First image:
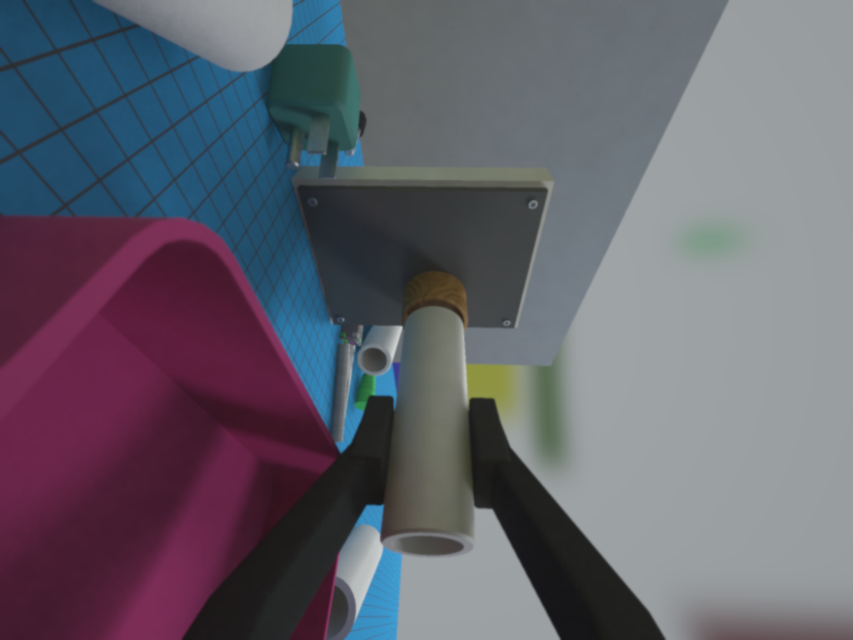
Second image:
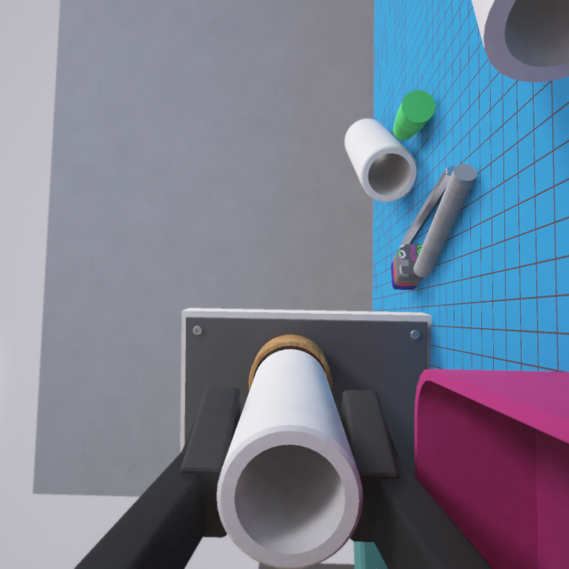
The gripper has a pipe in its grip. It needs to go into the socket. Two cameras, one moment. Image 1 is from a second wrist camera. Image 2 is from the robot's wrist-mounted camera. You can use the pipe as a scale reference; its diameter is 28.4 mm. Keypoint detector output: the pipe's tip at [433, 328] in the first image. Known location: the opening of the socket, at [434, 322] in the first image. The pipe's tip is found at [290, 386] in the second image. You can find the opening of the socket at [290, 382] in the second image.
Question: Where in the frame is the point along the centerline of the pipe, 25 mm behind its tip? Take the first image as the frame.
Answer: [432, 369]

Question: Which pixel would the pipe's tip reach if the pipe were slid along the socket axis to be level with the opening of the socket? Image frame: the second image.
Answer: [290, 383]

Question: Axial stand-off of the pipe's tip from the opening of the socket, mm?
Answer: 4.2 mm

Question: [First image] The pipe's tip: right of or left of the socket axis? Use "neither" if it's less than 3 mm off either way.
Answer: neither

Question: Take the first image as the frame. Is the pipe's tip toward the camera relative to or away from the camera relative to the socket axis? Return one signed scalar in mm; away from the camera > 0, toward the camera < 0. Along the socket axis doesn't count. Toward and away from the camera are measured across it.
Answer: -0.2

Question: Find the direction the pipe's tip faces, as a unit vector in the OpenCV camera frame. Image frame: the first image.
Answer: [0.04, -0.69, 0.72]

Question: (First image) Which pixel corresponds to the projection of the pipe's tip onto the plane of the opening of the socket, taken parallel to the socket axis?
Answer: [433, 322]

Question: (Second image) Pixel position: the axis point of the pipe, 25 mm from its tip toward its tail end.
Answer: [290, 404]

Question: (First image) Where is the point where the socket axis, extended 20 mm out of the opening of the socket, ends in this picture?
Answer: [433, 353]

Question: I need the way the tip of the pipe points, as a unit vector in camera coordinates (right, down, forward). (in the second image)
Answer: [0.01, -0.02, 1.00]

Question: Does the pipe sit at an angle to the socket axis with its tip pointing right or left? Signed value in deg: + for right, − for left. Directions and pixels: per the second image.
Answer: -0.3
